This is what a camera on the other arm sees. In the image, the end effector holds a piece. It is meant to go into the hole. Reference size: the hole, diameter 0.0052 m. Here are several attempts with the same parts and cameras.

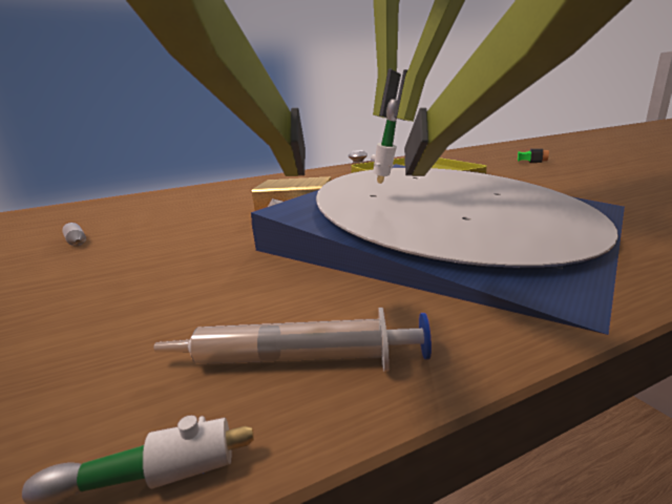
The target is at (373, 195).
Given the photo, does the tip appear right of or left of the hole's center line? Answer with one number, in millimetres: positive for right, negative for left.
3.6
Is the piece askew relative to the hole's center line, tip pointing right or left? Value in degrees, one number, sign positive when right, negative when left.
-5
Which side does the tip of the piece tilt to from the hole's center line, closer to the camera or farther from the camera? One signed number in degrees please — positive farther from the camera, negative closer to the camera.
4

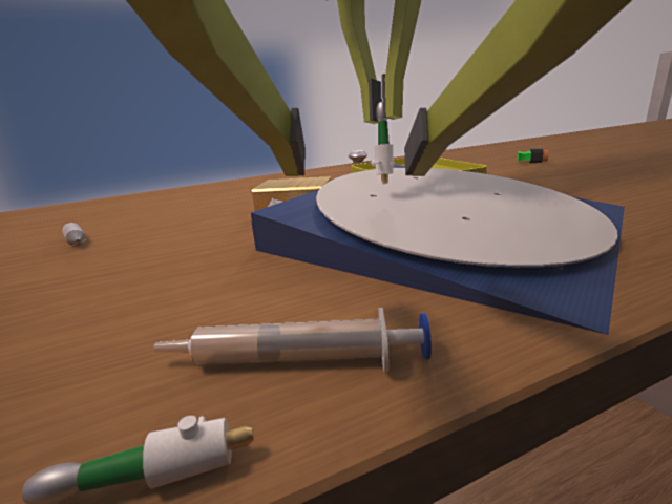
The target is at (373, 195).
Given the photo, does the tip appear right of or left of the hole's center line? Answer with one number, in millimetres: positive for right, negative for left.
7.4
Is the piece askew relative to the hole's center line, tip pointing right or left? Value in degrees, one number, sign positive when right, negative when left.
7
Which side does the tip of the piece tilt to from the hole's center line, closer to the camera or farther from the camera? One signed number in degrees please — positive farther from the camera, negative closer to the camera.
-18

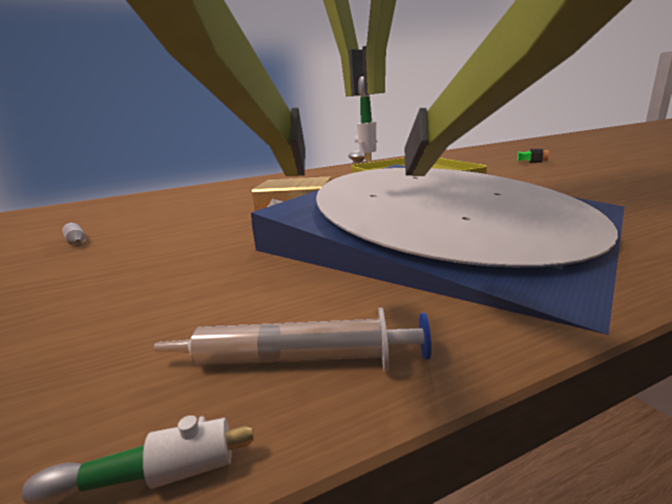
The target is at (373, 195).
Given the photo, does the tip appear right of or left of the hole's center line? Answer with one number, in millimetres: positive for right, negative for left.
-5.3
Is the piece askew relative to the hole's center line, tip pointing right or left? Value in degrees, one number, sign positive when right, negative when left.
7
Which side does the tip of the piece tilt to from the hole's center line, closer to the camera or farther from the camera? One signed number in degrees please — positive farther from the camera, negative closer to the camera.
-4

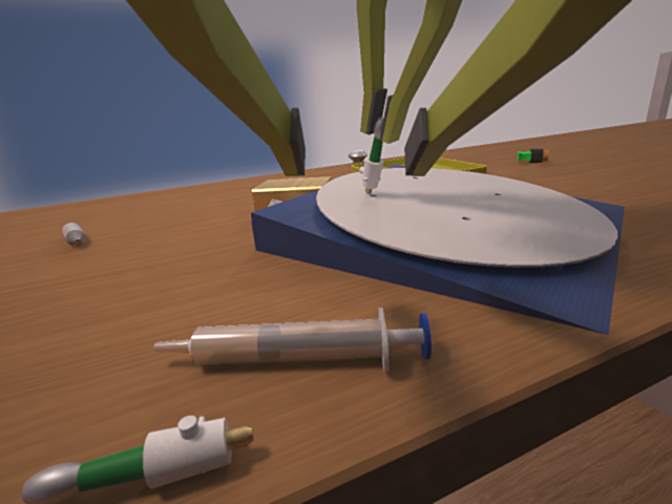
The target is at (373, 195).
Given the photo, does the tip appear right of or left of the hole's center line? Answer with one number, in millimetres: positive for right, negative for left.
-4.0
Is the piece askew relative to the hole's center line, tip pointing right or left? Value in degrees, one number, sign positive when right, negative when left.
-6
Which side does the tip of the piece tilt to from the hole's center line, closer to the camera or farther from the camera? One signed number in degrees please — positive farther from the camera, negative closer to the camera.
12

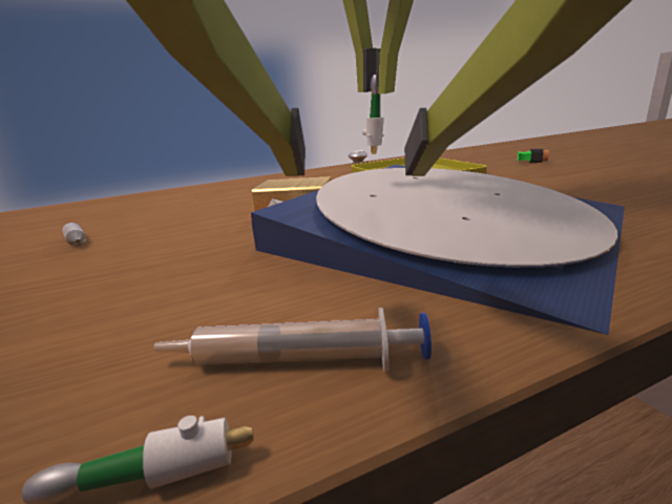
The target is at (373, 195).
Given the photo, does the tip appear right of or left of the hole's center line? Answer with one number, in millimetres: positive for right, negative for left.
-2.3
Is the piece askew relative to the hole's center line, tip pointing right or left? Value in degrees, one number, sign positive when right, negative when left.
2
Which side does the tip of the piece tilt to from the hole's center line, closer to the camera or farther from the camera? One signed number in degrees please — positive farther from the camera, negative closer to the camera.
-2

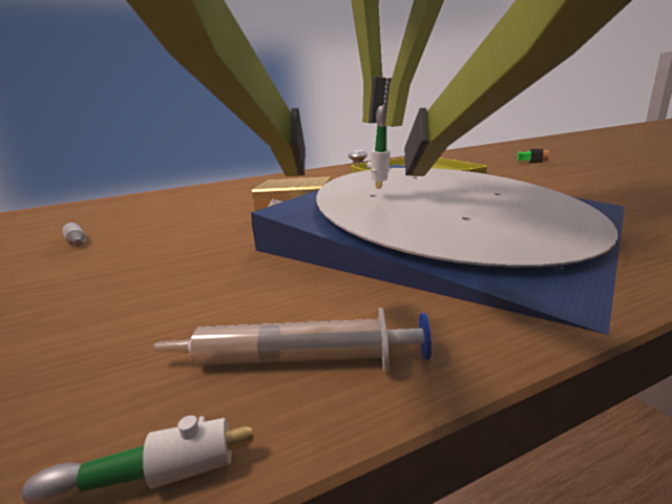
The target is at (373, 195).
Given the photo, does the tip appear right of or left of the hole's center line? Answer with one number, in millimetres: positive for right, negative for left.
3.2
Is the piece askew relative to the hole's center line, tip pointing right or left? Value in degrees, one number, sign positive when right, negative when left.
2
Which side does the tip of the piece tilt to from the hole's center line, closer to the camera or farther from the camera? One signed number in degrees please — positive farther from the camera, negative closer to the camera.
1

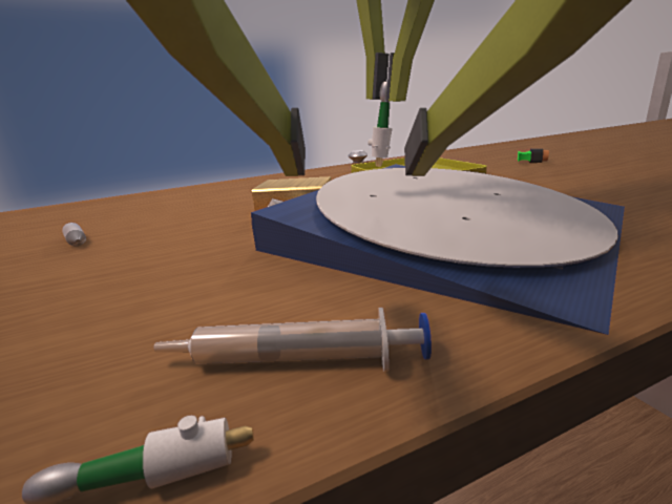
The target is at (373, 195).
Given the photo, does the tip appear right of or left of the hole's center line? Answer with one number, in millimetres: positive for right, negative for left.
1.8
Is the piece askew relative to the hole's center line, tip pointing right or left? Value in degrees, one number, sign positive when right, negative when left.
-1
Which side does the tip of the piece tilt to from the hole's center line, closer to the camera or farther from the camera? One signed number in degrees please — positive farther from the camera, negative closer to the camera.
-3

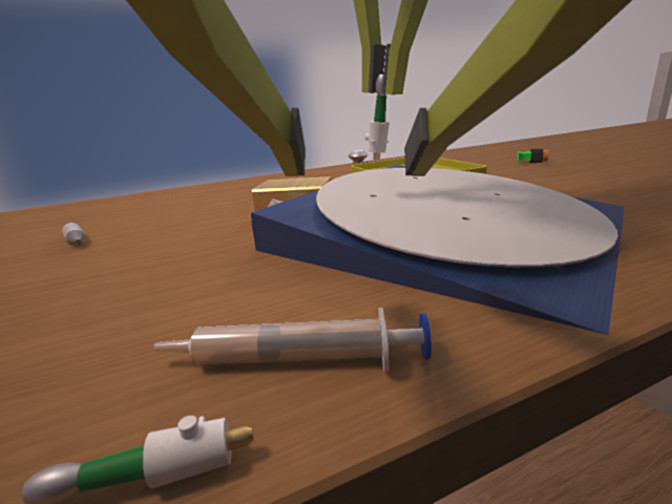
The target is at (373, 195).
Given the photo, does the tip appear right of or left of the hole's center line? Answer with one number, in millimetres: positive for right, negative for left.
0.0
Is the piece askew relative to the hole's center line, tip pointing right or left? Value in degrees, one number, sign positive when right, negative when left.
0
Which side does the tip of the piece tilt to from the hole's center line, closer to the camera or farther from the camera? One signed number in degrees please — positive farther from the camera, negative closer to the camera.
0
